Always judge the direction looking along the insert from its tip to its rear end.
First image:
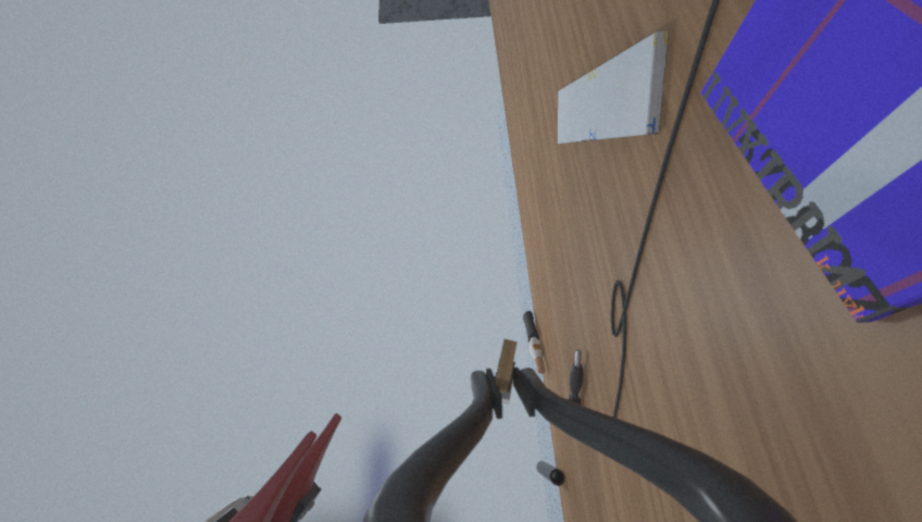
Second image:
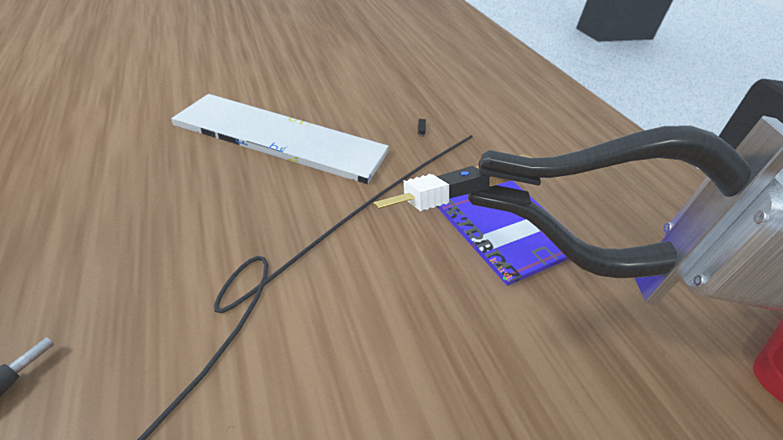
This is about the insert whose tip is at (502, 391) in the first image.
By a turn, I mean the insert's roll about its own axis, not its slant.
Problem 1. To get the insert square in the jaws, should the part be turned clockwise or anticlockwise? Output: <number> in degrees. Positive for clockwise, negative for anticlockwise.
18.4
